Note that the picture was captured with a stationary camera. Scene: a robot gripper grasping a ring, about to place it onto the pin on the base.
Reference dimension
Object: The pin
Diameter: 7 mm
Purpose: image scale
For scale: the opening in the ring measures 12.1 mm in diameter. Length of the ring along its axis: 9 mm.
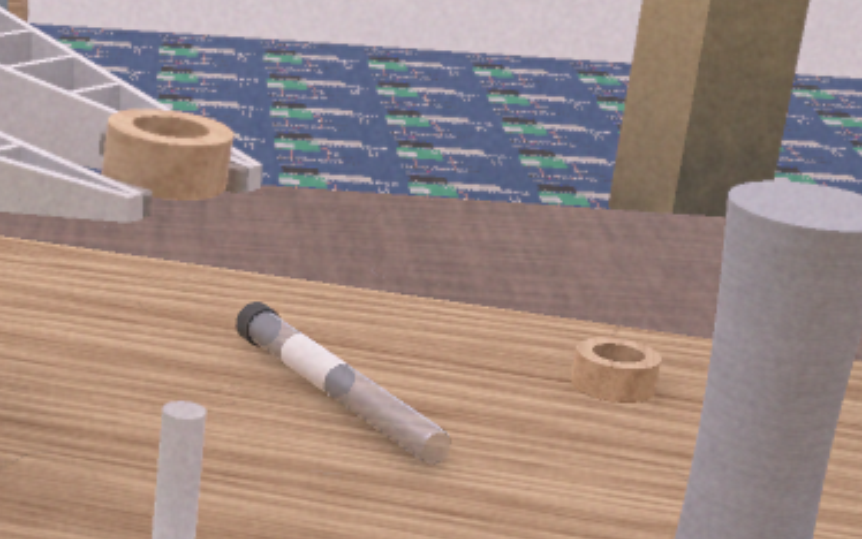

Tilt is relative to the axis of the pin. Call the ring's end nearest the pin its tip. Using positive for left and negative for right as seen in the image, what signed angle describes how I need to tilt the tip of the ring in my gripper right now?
-3°
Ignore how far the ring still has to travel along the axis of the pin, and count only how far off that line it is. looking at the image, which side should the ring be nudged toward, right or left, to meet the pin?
right
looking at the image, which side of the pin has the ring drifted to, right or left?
left
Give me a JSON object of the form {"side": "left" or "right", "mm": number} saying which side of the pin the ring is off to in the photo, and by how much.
{"side": "left", "mm": 6.1}
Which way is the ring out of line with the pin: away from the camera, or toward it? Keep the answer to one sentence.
It is out of line away from the camera.
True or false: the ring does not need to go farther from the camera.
True
